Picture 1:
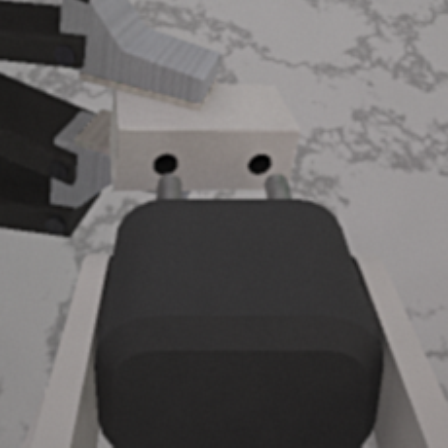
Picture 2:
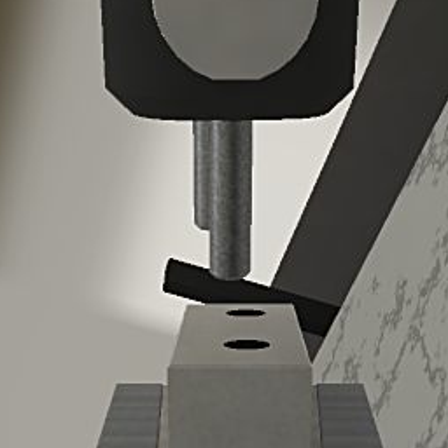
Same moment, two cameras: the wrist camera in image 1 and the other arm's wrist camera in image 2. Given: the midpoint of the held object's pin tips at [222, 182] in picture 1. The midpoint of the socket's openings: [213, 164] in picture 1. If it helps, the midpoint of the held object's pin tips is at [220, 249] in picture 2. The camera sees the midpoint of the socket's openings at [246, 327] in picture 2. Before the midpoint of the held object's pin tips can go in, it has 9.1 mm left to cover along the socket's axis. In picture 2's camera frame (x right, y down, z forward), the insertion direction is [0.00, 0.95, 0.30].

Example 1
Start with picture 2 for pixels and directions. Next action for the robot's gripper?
Swing the held object's rear end 9.8° further from the camera, pivoting on its tip. Roll it 7.2° clockwise, as seen from its rear end. Shift the held object 3 mm to the right and 1 mm further from the camera. Then slide it straight in.

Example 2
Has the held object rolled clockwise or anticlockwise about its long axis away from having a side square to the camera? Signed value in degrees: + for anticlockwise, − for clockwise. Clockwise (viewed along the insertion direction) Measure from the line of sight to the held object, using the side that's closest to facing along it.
6.2
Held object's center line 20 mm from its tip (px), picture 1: [229, 271]
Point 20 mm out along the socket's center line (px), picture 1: [238, 240]
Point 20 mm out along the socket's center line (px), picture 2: [246, 150]
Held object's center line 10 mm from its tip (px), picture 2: [220, 160]
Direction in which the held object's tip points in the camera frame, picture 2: [-0.01, 0.89, 0.46]
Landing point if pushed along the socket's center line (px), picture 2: [220, 328]
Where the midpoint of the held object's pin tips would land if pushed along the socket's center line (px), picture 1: [212, 151]
